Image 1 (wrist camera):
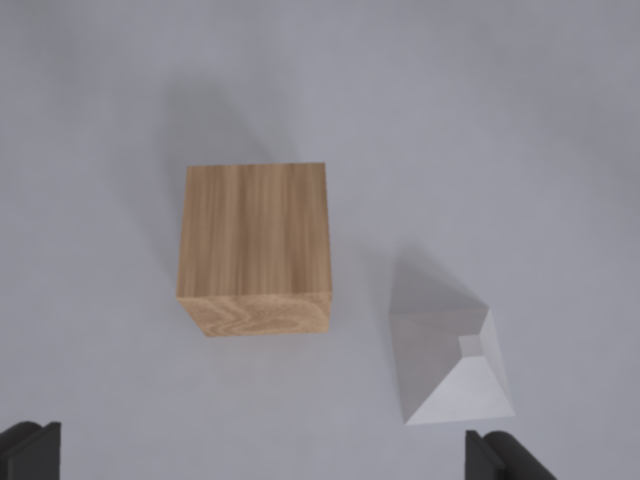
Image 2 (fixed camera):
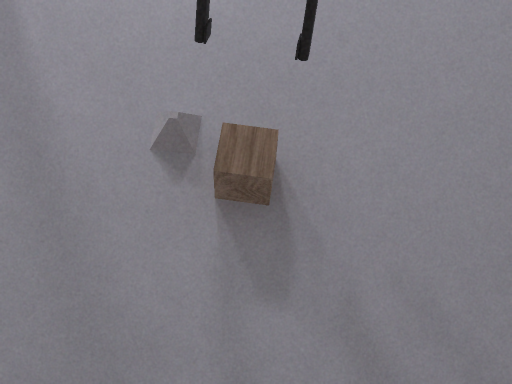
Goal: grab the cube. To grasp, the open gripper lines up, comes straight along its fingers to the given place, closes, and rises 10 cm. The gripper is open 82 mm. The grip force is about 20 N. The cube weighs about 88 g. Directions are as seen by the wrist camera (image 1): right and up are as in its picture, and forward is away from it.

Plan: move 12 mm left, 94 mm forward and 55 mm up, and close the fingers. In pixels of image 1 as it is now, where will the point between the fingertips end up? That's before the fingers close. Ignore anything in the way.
(261, 222)

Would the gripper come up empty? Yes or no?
No
